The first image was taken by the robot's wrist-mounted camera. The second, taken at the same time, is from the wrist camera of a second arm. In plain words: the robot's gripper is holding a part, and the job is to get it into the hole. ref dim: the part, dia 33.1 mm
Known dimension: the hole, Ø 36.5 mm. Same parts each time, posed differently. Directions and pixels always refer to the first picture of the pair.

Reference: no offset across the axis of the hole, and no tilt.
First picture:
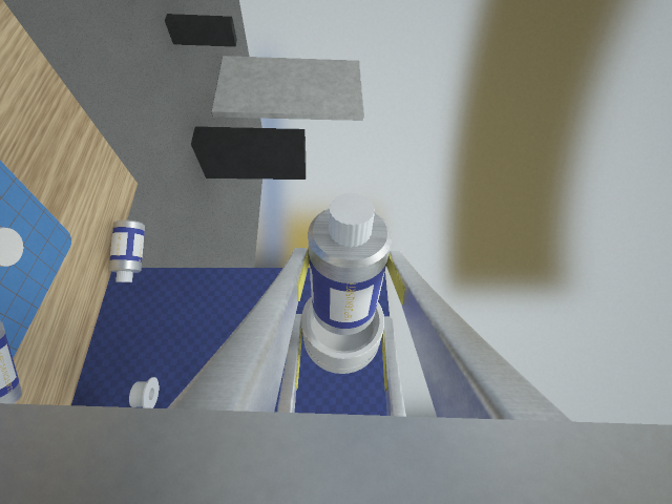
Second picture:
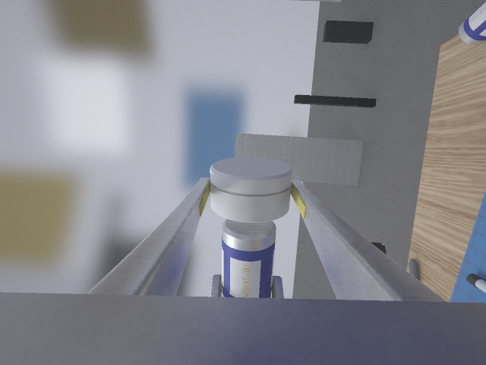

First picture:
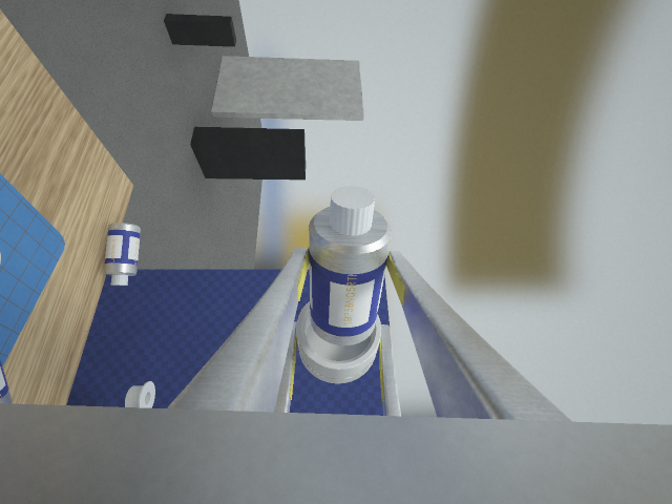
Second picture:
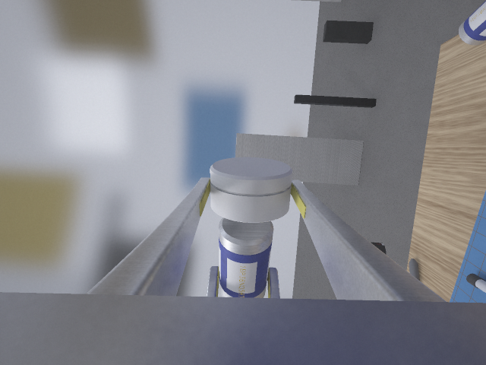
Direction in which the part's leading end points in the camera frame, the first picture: [-0.04, 0.76, 0.64]

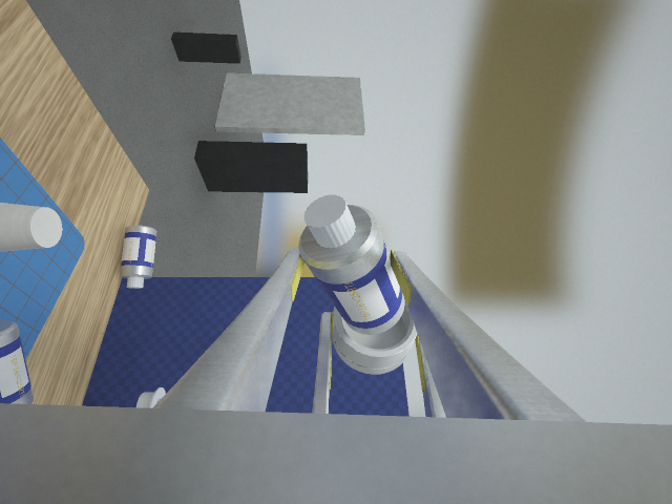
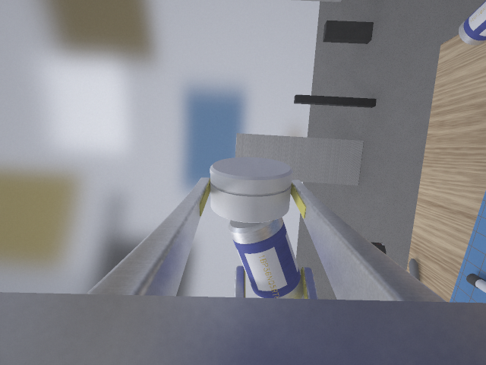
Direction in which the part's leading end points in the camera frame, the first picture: [0.33, 0.60, 0.73]

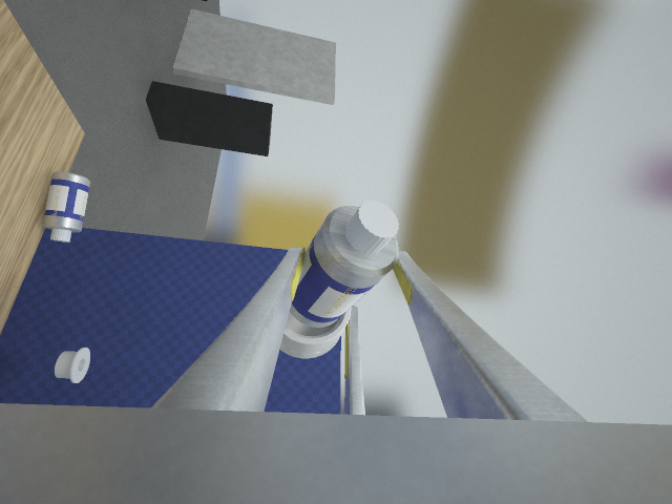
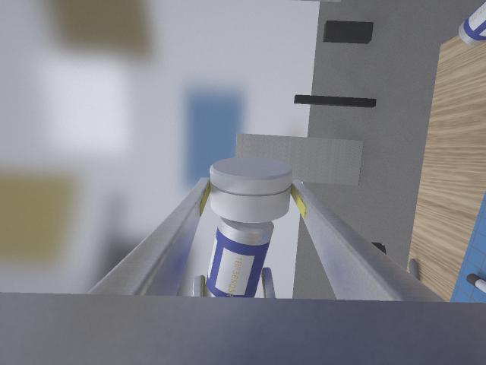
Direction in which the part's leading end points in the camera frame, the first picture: [-0.38, 0.50, 0.78]
